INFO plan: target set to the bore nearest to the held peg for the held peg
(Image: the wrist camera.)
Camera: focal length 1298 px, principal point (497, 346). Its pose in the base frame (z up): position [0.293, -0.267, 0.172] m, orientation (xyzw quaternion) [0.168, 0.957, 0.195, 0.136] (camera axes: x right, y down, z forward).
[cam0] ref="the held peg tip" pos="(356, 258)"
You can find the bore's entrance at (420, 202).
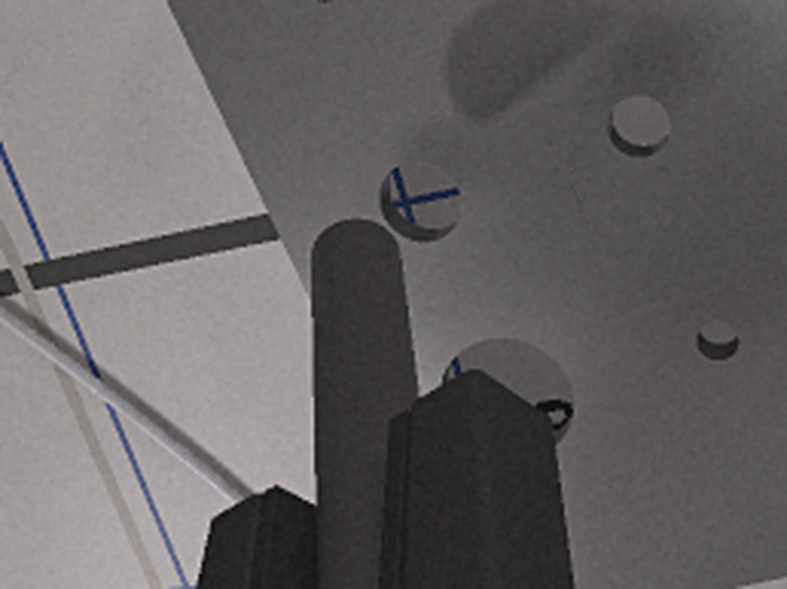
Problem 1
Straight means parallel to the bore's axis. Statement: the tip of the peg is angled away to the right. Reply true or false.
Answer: false
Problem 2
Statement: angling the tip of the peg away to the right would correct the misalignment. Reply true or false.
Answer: true
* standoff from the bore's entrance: 18.7 mm
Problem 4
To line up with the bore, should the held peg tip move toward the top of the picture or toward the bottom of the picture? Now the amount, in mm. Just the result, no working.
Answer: 0.6 mm up
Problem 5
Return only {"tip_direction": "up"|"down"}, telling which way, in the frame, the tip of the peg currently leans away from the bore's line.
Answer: {"tip_direction": "up"}
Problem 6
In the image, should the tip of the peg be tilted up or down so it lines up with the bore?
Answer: down
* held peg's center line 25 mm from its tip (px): (365, 385)
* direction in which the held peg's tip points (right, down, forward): [-0.13, -0.56, 0.82]
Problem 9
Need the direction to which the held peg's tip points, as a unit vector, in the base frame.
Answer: [0.23, -0.26, -0.94]
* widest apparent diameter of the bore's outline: 85 px
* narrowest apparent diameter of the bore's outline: 77 px
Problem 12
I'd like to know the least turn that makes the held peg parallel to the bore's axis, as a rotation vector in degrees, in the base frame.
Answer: [15, 14, 0]
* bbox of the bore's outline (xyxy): [379, 161, 461, 242]
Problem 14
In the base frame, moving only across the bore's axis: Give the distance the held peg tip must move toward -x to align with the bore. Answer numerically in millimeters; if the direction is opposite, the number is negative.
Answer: +2.8
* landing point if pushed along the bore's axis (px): (398, 205)
